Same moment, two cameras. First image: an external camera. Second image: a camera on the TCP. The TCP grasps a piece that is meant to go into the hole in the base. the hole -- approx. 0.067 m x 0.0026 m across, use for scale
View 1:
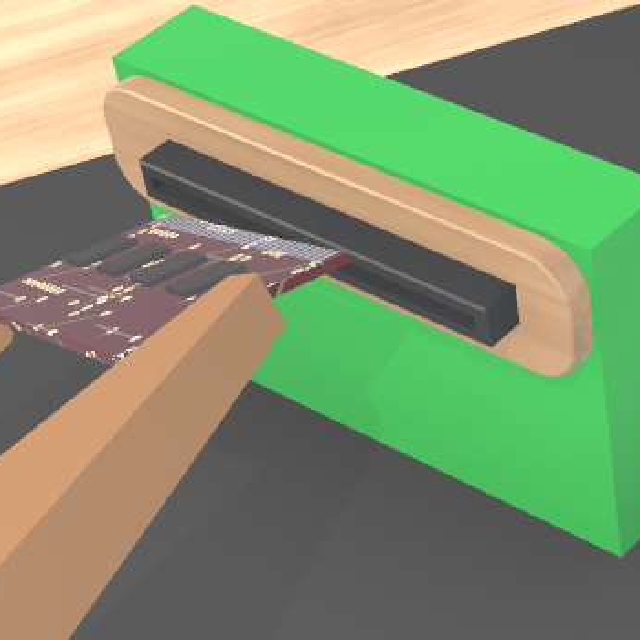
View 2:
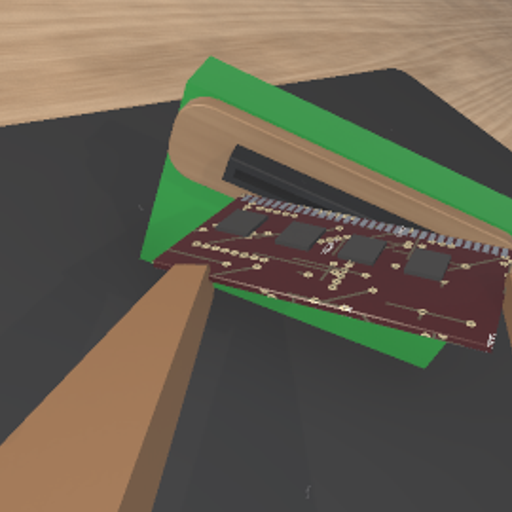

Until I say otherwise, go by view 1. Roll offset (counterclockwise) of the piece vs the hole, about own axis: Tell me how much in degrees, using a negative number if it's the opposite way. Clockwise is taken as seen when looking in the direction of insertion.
+23

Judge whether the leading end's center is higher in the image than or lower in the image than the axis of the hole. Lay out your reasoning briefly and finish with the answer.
Leading end at [252, 235], hole at [306, 250]
Gap along the axis ≈ 9.5 mm
Pushed straight in, it lands at [295, 203]
Its miss has a component of 44.2 px up in the image
Scale that way ≈ 6.76 px/mm
Offset = 44.2 / 6.76 = 6.5 mm
=> Higher

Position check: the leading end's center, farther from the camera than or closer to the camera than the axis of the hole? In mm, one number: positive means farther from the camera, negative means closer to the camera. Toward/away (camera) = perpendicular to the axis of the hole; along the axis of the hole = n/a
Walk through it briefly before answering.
View 1: leading end at [252, 235], hole at [306, 250]
View 2: leading end at [370, 222], hole at [359, 227]
Let g be the gap along the axis, d the offset away from view 1's camera, and s the offset downward in view 1
s ≈ -6.5 mm
In view 1 it looks 4.9 mm out along the axis: 0.85 g + 0.53 d + 0.01 s = 4.9
In view 2 it looks 2.4 mm across the axis (right is positive): -0.9 d + 0.43 s = 2.4
Solving: g = 9.4 mm, d = -5.8 mm
=> -5.8

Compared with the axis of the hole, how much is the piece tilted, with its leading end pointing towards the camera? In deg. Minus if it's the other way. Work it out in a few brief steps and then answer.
If it were straight, the piece would be seen about 59° from end-on
It's seen about 71° from end-on
Its tail end leans 71 - 59 = 12° farther from the camera, so its leading end points closer to the camera
=> +12

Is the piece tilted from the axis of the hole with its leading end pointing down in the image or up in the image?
Down
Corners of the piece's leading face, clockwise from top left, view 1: [170, 213], [343, 250], [347, 261], [174, 223]
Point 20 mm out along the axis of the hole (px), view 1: [214, 320]
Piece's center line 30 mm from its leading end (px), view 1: [68, 317]
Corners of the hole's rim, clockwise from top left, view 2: [236, 169], [475, 273], [470, 279], [233, 177]
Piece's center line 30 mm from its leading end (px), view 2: [320, 289]
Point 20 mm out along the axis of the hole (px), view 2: [351, 277]
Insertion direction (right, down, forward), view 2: [0.08, -0.62, 0.78]
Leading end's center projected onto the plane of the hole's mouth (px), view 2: [373, 201]

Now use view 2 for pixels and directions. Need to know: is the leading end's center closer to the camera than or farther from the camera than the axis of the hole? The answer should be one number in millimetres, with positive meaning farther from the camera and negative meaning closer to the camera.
-8.4

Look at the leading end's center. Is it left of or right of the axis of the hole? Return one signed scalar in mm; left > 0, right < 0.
-2.5
